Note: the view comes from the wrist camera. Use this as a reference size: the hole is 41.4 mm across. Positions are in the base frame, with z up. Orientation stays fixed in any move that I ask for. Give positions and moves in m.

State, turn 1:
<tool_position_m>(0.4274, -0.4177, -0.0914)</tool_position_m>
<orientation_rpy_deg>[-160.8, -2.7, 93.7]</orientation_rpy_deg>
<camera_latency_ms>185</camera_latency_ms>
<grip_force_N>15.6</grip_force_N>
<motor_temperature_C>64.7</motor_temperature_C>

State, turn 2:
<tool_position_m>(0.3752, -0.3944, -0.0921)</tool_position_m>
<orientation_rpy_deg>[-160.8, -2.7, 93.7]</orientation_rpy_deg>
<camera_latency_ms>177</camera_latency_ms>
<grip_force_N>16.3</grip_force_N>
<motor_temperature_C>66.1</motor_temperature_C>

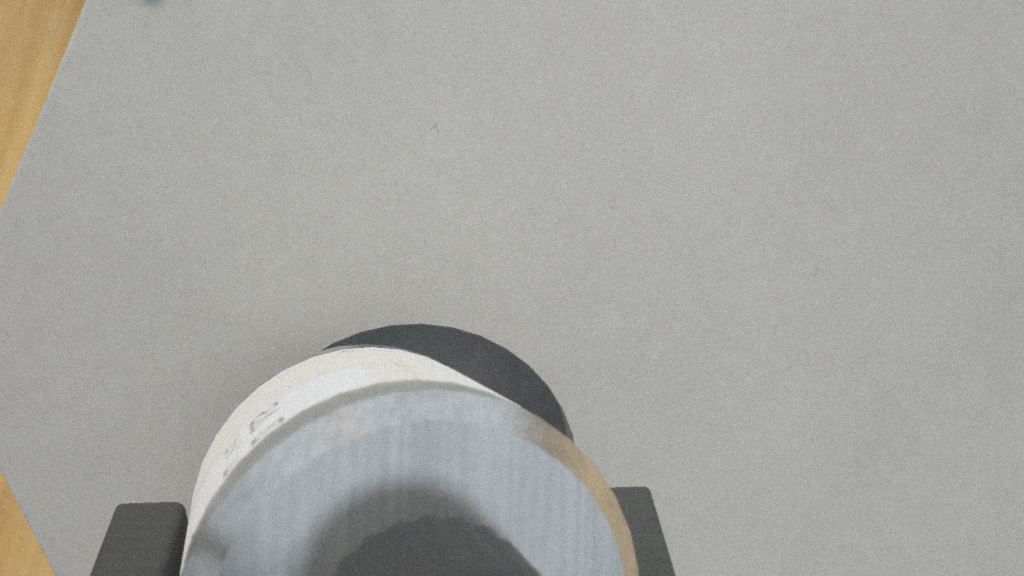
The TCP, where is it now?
(0.3752, -0.3944, -0.0921)
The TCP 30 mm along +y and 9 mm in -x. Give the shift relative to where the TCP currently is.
(-0.0090, 0.0300, 0.0000)
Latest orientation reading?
[-160.8, -2.7, 93.7]
